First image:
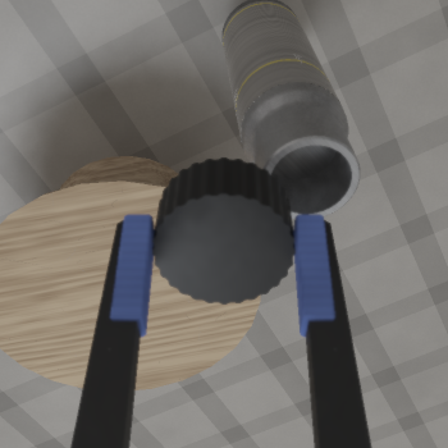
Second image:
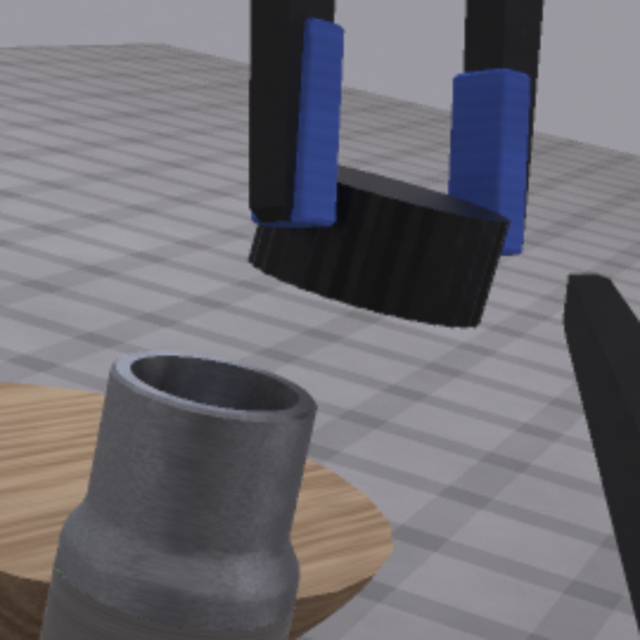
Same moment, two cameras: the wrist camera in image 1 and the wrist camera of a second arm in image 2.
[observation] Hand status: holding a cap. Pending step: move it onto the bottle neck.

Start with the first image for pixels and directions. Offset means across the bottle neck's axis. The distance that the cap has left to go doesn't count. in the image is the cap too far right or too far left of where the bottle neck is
too far left
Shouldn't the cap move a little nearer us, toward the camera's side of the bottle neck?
No
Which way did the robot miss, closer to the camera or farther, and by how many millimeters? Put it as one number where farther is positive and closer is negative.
-4.8 mm
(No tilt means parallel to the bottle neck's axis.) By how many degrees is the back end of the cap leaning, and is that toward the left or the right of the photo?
5°, toward the left.
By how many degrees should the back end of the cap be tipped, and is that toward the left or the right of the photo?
5°, toward the right.
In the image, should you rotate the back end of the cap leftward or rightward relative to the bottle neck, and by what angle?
Rightward, 5°
